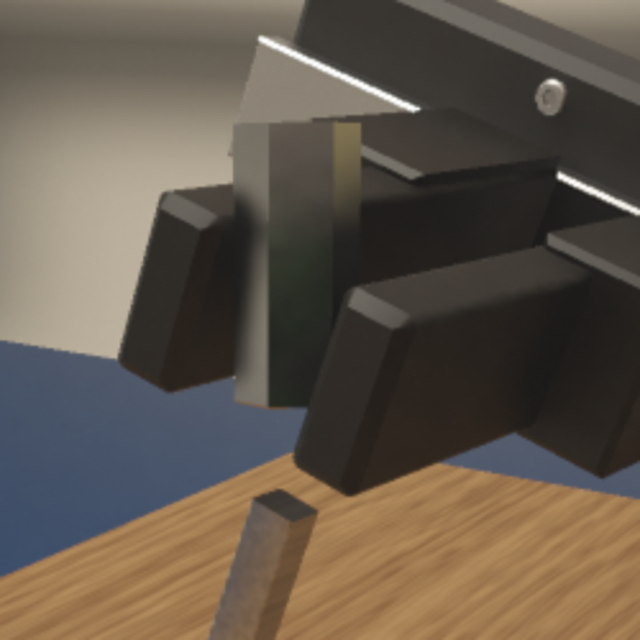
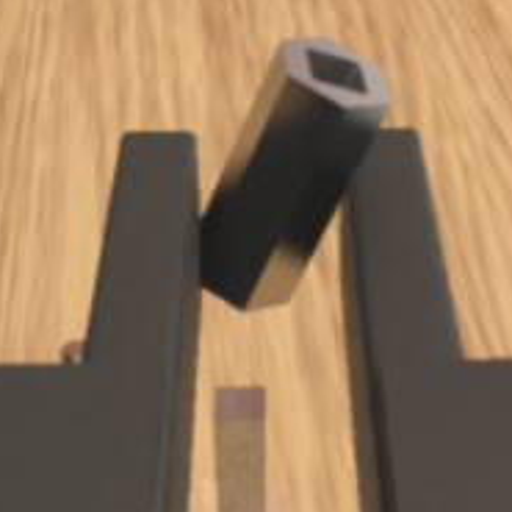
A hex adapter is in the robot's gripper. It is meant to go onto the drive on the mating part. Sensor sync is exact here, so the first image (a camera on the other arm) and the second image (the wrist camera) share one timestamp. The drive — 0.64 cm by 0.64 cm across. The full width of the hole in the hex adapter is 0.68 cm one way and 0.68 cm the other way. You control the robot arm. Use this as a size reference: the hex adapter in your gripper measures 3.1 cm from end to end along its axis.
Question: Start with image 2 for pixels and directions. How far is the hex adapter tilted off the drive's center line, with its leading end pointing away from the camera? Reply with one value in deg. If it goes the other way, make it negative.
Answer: 4
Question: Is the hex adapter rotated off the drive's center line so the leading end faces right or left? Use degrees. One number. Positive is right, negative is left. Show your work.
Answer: Leading end at (237, 275)
30 mm back along its center line: (333, 76)
If it were straight, that would be at (231, 52)
The difference has a component of 101.6 px right
At about 9.08 px/mm, that's 101.6 / 9.08 = 11.2 mm
Its back end leans asin(11.2 / 30) = 22° that way, so its leading end points left
Final answer: -22
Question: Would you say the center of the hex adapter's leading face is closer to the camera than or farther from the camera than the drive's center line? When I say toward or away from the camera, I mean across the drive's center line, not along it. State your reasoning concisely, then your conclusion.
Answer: Image 2: leading end at (237, 275), drive at (239, 402)
Image 1: leading end at (295, 402), drive at (286, 505)
Let g be the gap along the axis, d the offset away from image 2's camera, and s the offset to the right in image 2
s ≈ 0.2 mm
In image 2 it looks 15.3 mm out along the axis: 0.76 g + 0.65 d = 15.3
In image 1 it looks 11.5 mm out along the axis: 0.91 g - 0.38 d + 0.18 s = 11.5
Solving: g = 15.1 mm, d = 5.9 mm
Final answer: Farther
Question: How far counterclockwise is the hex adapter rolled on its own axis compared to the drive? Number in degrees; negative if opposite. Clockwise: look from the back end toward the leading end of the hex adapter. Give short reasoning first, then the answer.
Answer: Across its leading end, its midline runs from (190, 264) to (284, 286)
Matched to the drive, that would run from (190, 260) to (284, 290)
So it's rolled about 6° counterclockwise
Final answer: 6
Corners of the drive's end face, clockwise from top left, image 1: (251, 498), (280, 487), (320, 511), (292, 522)
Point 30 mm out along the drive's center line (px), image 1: (362, 276)
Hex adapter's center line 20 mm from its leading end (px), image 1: (296, 223)
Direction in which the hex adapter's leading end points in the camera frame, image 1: [0.00, 0.96, 0.27]
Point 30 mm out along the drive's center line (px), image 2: (233, 197)
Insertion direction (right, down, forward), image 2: [0.02, 0.84, 0.53]
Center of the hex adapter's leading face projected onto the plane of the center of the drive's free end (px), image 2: (240, 372)
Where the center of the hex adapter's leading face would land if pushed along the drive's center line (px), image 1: (259, 515)
